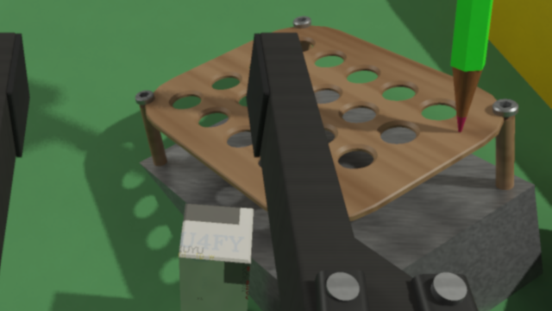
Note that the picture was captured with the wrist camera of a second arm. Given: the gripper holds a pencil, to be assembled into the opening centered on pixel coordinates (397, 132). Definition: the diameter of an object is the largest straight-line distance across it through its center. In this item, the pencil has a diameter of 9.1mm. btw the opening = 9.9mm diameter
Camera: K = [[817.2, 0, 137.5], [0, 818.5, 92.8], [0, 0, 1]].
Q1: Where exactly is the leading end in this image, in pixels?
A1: [459, 131]
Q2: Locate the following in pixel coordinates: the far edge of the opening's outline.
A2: [398, 122]
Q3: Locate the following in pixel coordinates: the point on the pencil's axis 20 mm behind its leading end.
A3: [467, 65]
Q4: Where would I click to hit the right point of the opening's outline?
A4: [416, 131]
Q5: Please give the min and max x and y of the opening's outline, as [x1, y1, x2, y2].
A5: [379, 122, 416, 141]
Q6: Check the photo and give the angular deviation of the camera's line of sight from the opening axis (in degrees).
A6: 55.8
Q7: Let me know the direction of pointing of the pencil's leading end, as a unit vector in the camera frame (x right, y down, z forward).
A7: [0.07, 0.90, 0.43]
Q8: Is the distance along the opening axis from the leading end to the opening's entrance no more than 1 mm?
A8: yes
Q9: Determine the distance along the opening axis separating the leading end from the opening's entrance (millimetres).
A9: 0
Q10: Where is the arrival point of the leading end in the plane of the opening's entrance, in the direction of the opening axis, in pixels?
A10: [459, 132]
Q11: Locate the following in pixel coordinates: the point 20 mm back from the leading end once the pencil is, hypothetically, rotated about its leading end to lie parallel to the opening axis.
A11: [458, 68]
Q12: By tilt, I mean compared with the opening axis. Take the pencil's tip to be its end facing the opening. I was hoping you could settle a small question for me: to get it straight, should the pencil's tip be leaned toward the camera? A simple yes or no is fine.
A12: No
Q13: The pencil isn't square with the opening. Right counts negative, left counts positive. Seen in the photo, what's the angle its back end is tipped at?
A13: -6.8°
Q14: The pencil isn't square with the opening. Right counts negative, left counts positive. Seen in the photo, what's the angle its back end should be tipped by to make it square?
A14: 6.8°
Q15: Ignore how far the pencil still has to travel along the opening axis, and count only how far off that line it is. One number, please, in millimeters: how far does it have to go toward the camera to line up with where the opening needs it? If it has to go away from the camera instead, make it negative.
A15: -1 mm
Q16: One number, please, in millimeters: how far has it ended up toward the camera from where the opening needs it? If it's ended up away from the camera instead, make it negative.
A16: +1 mm
